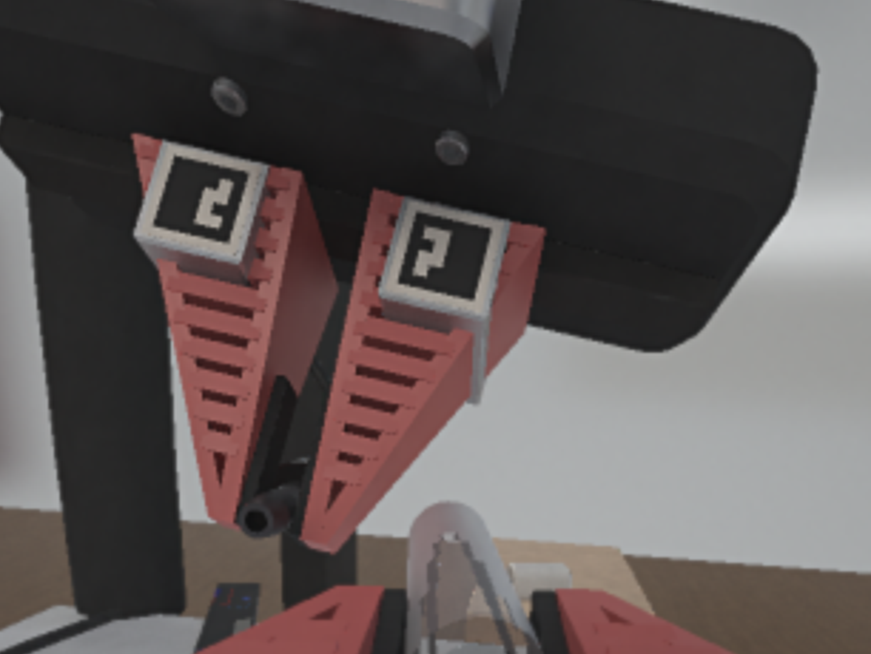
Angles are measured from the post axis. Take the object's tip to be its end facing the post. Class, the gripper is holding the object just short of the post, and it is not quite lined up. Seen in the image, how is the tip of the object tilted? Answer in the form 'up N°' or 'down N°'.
up 4°
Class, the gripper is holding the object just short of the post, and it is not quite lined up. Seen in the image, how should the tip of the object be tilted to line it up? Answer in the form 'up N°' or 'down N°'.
down 4°
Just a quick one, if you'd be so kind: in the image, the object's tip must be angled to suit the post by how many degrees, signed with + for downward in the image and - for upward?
+4°
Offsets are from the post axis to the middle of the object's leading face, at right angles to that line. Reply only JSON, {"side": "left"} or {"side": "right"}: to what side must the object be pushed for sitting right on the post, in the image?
{"side": "left"}
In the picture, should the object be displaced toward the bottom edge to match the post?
No
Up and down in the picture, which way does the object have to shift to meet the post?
Up
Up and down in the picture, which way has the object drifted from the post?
Down
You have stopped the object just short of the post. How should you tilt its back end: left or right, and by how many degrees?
Left, 4°
